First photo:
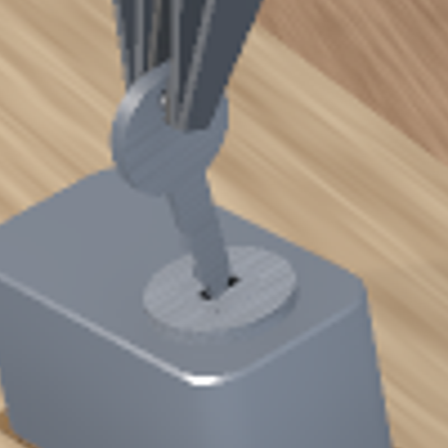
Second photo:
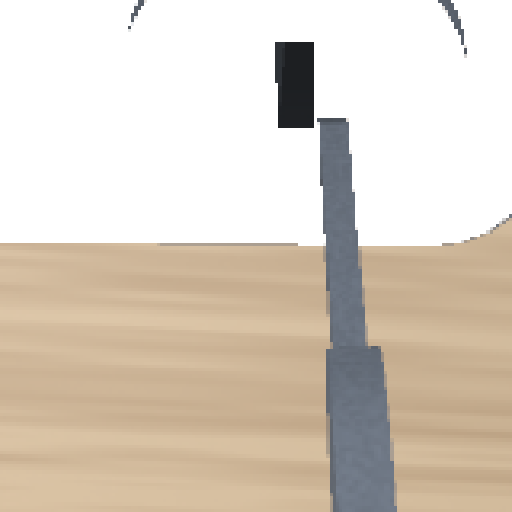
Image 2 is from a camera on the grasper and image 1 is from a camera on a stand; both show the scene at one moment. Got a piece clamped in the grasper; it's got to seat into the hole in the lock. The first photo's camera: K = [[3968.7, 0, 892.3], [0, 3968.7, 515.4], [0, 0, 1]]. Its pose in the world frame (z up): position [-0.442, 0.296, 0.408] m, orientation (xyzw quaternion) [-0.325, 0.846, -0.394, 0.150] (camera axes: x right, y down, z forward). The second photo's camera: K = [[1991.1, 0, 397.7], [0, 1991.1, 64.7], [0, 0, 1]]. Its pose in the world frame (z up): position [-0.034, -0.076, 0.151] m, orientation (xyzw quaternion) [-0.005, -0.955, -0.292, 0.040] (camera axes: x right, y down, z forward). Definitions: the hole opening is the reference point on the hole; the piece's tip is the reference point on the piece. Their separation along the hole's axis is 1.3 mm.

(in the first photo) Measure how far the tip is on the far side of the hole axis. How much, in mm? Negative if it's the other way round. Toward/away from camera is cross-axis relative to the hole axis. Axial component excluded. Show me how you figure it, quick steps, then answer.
The first photo: tip at (215, 294), hole at (219, 287)
The second photo: tip at (332, 128), hole at (295, 85)
Let g be the gap along the axis, d the offset away from the first photo's camera, and s the offset to the right in the first photo
s ≈ -0.8 mm
In the first photo it looks -0.9 mm out along the axis: 0.84 g + 0.54 d = -0.9
In the second photo it looks 2.7 mm across the axis (right is positive): -0.87 d + 0.5 s = 2.7
Solving: g = 1.2 mm, d = -3.6 mm
Final answer: -3.6
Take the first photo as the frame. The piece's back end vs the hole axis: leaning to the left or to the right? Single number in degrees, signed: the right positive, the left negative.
-3
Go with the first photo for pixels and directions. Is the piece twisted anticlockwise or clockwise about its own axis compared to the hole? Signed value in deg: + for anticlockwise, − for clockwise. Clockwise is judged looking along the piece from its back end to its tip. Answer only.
1
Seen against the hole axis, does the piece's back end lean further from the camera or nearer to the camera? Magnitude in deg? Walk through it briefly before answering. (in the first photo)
If it were straight, the piece would be seen about 57° from end-on
It's seen about 50° from end-on
Its back end leans 57 - 50 = 7° nearer to the camera, so its tip points further from the camera
Final answer: 7° nearer
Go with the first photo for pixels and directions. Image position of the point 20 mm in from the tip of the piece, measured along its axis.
(188, 195)
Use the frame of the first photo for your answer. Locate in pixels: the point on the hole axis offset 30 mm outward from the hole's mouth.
(187, 121)
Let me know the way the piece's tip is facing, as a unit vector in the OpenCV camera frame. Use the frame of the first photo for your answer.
[0.08, 0.70, 0.71]
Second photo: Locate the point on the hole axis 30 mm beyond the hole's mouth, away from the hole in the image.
(271, 394)
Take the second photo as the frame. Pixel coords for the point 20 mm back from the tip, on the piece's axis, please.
(348, 354)
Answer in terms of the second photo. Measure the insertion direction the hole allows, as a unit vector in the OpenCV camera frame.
[0.00, -0.56, 0.83]
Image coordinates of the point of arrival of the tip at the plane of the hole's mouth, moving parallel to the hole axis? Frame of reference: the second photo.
(332, 117)
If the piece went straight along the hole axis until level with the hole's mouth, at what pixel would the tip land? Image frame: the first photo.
(216, 301)
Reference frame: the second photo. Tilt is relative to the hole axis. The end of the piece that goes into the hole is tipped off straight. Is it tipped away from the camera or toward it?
toward
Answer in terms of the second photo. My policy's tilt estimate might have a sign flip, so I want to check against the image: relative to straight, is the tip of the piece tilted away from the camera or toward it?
The tip is tilted toward the camera.
